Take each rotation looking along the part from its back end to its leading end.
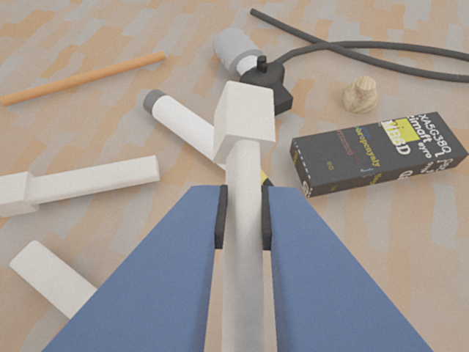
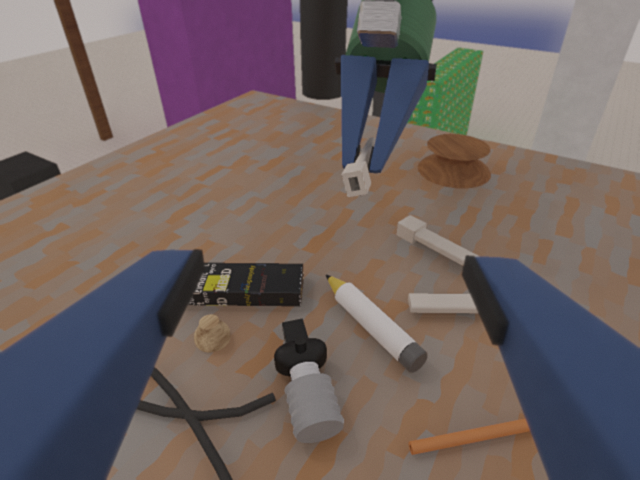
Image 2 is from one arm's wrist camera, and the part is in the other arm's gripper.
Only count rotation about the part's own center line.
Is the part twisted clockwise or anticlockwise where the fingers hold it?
Clockwise
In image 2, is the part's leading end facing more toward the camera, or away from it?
Toward
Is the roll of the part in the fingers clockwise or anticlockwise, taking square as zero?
Clockwise
